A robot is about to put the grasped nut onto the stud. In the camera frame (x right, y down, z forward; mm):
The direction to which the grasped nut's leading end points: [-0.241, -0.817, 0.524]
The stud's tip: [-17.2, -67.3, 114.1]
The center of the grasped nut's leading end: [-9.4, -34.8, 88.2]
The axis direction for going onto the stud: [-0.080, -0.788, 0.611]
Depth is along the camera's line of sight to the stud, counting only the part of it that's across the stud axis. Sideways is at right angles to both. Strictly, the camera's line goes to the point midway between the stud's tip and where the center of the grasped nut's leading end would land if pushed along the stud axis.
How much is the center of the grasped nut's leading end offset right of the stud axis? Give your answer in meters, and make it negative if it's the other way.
+0.004
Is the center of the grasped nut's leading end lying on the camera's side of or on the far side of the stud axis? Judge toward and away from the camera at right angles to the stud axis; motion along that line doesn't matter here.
camera's side
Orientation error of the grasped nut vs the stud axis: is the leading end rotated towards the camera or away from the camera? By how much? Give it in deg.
towards, 4°
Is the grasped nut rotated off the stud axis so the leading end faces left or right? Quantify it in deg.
left, 10°
